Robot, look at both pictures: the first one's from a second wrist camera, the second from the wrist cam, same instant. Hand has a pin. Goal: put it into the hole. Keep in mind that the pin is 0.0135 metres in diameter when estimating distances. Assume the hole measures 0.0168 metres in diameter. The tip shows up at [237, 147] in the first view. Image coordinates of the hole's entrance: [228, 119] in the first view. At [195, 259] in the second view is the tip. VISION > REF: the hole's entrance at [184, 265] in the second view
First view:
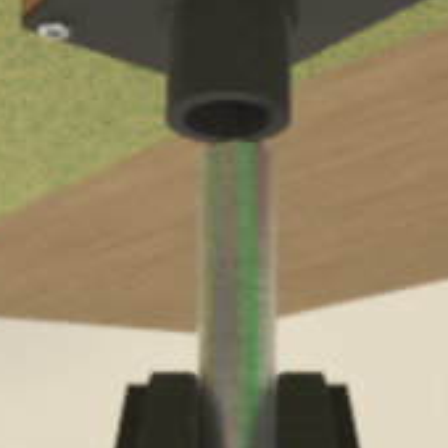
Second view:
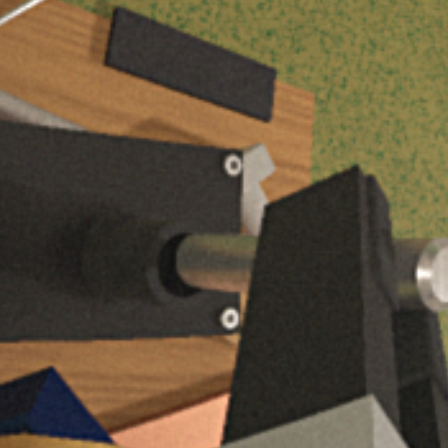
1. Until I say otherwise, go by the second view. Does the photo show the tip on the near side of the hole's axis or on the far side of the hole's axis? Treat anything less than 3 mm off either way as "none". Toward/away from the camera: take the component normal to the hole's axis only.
none
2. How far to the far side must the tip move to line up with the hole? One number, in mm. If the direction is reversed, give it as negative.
1
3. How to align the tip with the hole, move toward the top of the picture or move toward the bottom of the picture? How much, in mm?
down, 2 mm
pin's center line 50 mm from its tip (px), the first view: [237, 418]
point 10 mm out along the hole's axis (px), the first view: [228, 169]
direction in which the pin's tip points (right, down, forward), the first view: [0.00, -0.99, 0.16]
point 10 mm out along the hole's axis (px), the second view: [207, 267]
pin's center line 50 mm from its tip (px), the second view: [334, 269]
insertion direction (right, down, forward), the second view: [-0.71, 0.15, 0.69]
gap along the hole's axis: 5 mm
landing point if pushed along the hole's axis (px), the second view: [183, 258]
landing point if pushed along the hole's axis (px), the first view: [237, 121]
